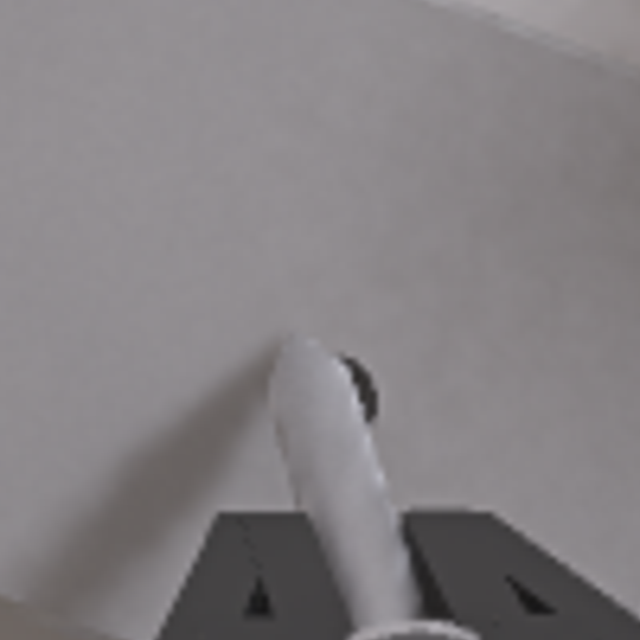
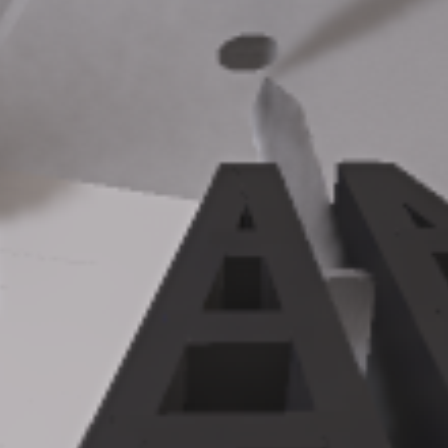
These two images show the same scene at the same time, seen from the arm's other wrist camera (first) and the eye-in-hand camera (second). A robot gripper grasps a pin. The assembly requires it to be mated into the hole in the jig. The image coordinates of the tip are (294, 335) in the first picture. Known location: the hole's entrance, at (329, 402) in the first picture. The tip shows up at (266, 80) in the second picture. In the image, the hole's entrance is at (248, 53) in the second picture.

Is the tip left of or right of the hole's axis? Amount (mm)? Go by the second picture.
right, 1.3 mm
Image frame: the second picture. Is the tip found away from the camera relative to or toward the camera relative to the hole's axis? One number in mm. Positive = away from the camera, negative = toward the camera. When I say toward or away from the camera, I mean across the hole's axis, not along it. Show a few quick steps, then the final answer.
Tip at (266, 80), hole at (248, 53)
Gap along the axis ≈ 0.3 mm
Pushed straight in, it lands at (266, 78)
Its miss has a component of 27.0 px away from the camera
Scale that way ≈ 6.37 px/mm
Offset = 27.0 / 6.37 = 4.2 mm
=> +4.2
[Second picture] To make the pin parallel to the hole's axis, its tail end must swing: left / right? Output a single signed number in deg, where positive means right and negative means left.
-3
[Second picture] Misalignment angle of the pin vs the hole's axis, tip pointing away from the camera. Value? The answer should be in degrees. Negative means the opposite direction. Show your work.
If it were straight, the pin would be seen about 55° from end-on
It's seen about 27° from end-on
Its tail end leans 55 - 27 = 28° toward the camera, so its tip points away from the camera
=> +28
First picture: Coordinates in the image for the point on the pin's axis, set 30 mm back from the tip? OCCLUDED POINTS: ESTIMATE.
(369, 598)
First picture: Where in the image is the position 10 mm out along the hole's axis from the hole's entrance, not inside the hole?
(349, 398)
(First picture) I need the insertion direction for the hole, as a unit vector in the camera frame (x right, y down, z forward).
[0.04, 0.07, 1.00]
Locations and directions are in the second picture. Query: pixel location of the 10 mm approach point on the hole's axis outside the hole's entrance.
(261, 145)
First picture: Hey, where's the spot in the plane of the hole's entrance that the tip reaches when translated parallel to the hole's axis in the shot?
(293, 335)
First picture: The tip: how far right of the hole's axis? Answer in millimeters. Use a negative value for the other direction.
-2.1
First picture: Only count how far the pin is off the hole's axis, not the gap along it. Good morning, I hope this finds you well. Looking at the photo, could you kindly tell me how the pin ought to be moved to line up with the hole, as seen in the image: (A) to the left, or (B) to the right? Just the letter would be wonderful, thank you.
B
